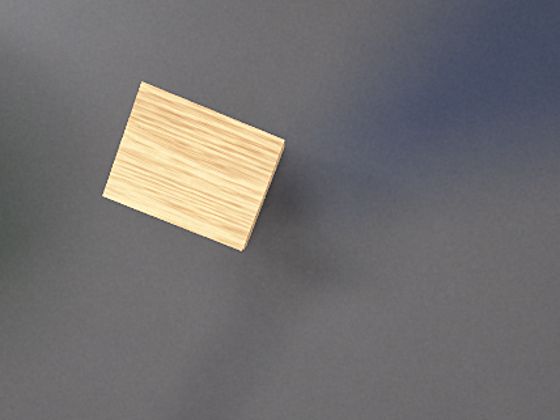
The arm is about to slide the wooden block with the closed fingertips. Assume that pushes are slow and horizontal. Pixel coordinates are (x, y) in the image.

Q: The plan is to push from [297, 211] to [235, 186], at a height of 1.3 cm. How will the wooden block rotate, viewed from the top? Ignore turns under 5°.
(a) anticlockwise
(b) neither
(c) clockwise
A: b
